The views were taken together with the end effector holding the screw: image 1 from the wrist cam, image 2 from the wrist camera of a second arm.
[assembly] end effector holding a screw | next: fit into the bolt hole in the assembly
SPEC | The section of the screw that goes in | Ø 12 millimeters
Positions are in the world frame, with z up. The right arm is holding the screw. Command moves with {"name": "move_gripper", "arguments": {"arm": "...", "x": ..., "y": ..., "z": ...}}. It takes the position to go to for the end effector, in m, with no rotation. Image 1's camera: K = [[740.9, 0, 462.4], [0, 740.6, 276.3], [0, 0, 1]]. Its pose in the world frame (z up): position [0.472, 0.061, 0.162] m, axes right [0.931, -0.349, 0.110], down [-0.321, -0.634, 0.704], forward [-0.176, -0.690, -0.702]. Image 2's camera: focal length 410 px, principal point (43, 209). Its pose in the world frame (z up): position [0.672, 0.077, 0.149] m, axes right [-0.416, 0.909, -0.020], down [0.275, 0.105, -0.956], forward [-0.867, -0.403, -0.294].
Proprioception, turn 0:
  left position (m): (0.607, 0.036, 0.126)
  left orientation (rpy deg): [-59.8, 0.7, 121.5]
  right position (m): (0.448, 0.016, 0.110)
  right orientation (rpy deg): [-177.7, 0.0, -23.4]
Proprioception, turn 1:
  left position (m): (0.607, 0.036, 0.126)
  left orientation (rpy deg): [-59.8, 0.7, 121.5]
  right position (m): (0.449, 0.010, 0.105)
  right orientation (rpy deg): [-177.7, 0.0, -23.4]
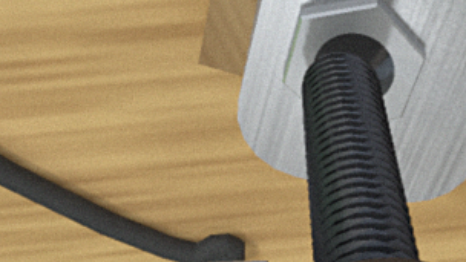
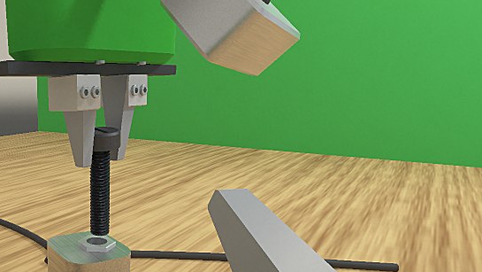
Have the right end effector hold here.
{"name": "move_gripper", "arguments": {"arm": "right", "x": 0.449, "y": 0.010, "z": 0.105}}
